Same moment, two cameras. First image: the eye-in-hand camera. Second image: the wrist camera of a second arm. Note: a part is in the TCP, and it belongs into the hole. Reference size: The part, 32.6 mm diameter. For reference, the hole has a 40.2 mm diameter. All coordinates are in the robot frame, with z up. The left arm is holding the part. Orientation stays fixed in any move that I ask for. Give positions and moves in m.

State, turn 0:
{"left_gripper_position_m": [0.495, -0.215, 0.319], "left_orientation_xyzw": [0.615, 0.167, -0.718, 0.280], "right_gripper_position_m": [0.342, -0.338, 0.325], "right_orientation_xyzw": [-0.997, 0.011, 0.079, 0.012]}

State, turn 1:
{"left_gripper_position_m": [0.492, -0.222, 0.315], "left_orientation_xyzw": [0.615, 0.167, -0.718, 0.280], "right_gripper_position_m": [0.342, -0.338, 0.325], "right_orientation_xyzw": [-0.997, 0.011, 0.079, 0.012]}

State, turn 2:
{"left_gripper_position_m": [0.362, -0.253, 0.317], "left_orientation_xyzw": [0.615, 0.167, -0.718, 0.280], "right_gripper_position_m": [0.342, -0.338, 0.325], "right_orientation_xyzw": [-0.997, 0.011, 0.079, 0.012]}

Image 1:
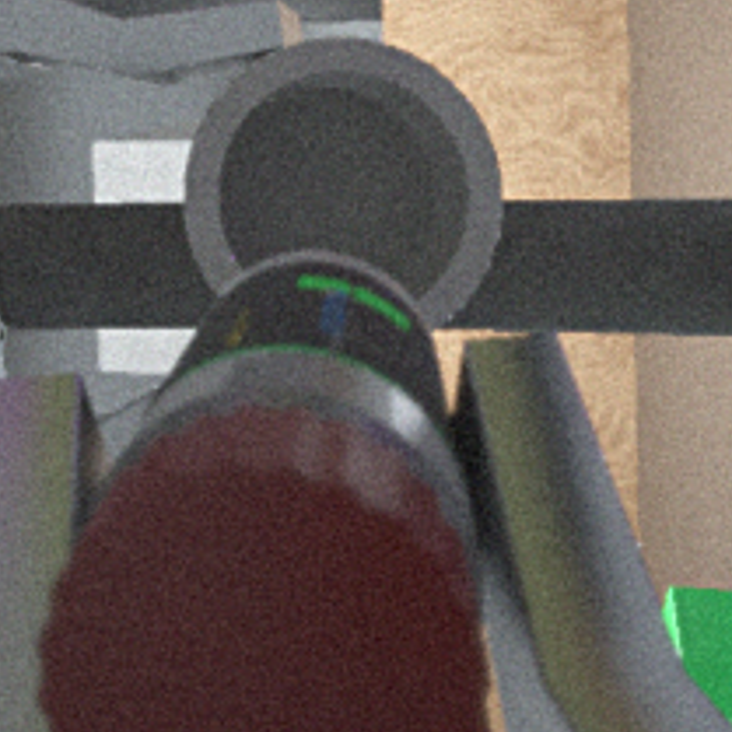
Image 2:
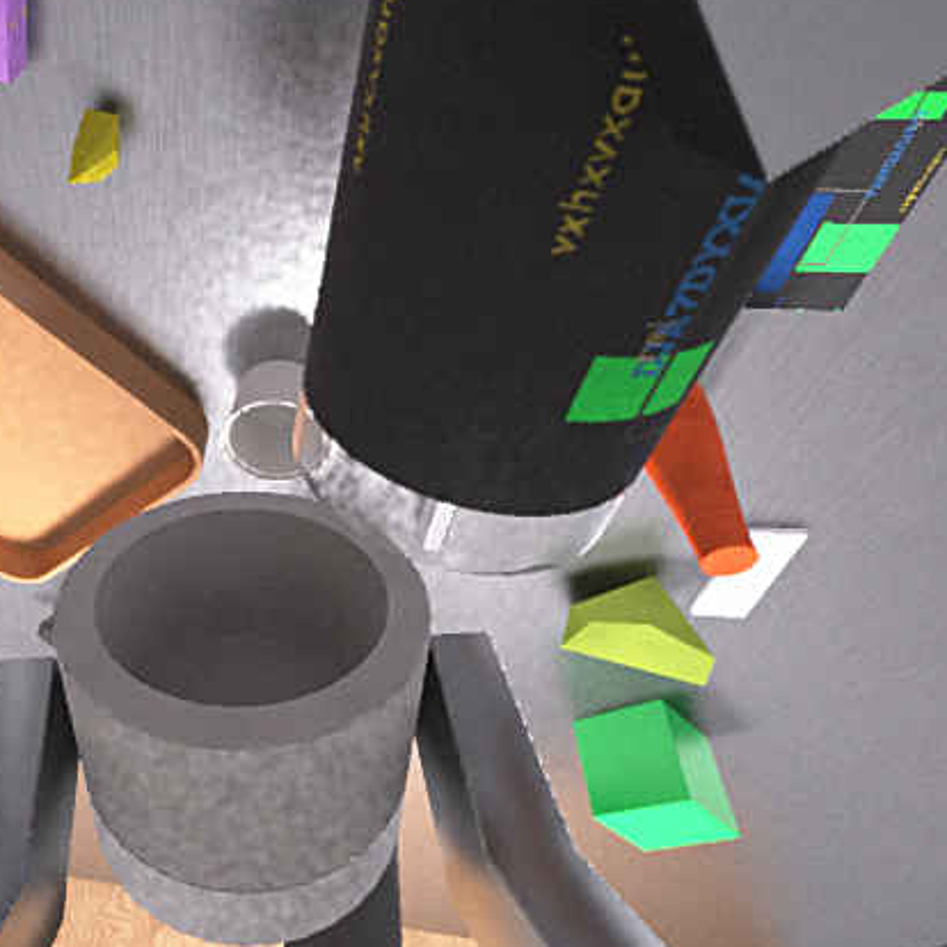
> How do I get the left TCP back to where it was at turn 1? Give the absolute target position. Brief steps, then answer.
Now at [0.362, -0.253, 0.317]
Move by [0.130, 0.031, -0.002]
x: 0.362 + 0.130 = 0.492
y: -0.253 + 0.031 = -0.222
z: 0.317 - 0.002 = 0.315
Final answer: [0.492, -0.222, 0.315]
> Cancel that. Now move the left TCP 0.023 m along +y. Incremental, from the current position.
[0.000, 0.023, 0.000]
